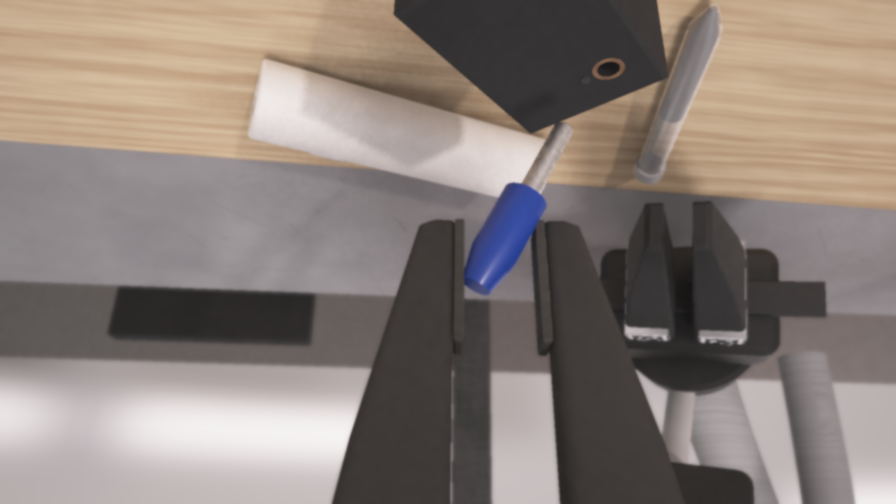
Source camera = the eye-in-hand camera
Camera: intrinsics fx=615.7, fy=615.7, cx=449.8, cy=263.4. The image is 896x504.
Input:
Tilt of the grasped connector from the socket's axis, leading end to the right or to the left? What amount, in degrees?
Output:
26.8 degrees right
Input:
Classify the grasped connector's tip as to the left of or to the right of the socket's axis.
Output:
Left
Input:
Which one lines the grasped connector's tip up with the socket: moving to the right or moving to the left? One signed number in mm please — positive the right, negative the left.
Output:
9.5
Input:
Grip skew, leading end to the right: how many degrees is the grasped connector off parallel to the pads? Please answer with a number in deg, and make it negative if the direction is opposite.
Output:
27.7
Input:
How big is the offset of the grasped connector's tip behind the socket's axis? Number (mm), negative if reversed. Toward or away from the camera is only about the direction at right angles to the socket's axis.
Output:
0.2
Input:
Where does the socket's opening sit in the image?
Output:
[608, 69]
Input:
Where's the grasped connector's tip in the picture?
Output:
[564, 126]
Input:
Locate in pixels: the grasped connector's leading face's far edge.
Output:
[565, 131]
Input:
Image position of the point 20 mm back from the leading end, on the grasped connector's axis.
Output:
[520, 205]
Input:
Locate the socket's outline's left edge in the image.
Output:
[596, 70]
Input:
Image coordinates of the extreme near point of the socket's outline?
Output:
[608, 61]
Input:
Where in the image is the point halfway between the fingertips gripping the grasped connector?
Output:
[498, 228]
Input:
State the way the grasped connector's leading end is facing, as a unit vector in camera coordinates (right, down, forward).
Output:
[0.48, -0.81, 0.33]
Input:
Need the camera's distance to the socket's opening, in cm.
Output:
13.5 cm
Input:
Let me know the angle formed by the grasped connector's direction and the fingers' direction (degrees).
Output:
28.6
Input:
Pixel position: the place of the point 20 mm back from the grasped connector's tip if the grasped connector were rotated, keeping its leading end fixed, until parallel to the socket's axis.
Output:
[570, 216]
